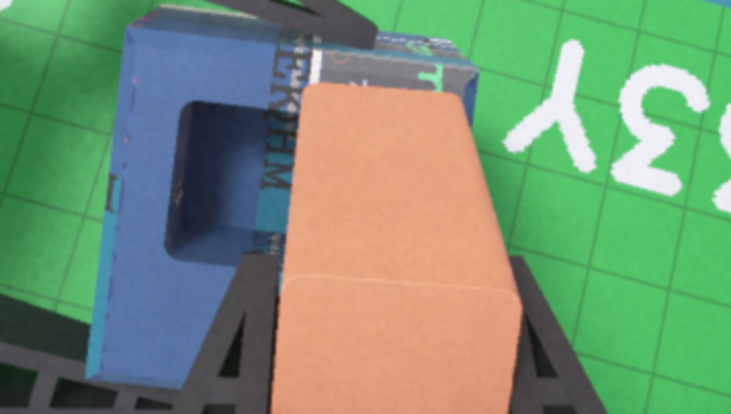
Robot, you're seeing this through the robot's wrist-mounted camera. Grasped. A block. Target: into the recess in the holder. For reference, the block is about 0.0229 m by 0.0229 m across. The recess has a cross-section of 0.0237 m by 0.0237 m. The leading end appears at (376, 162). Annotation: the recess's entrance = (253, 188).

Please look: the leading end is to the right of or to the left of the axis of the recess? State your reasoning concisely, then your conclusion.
Leading end at (376, 162), recess at (253, 188)
Gap along the axis ≈ 2.3 mm
Pushed straight in, it lands at (375, 159)
Its miss has a component of 122.6 px to the right
Scale that way ≈ 6.88 px/mm
Offset = 122.6 / 6.88 = 17.8 mm
Final answer: Right
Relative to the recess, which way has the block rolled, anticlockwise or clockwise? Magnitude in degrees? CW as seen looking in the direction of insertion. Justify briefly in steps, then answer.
Across its leading end, its midline runs from (297, 156) to (455, 169)
Matched to the recess, that would run from (297, 153) to (455, 172)
So it's rolled about 2° anticlockwise
Final answer: Anticlockwise, 2 degrees
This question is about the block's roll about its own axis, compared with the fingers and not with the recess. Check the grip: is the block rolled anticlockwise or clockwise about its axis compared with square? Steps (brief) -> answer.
Across its leading end, its midline runs from (297, 156) to (455, 169)
Square in the fingers, that would run from (296, 162) to (456, 163)
So it's rolled about 5° clockwise
Final answer: Clockwise
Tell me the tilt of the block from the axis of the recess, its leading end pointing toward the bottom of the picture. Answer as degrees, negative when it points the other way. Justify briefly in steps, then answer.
Leading end at (376, 162)
50 mm back along its center line: (390, 363)
If it were straight, that would be at (405, 275)
The difference has a component of 90.3 px toward the bottom of the picture
At about 9.86 px/mm, that's 90.3 / 9.86 = 9.2 mm
Its rear end leans asin(9.2 / 50) = 11° that way, so its leading end points toward the top of the picture
Final answer: -11
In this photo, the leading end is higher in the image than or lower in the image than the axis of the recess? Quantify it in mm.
Higher, 4.2 mm
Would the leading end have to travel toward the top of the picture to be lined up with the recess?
No
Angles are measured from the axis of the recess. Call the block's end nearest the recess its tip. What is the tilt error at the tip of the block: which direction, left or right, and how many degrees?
Right, 2°
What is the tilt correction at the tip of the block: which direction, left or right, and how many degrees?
Left, 2°
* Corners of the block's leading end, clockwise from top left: (303, 80), (464, 94), (447, 241), (291, 229)
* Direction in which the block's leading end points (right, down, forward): [0.00, -0.24, 0.97]
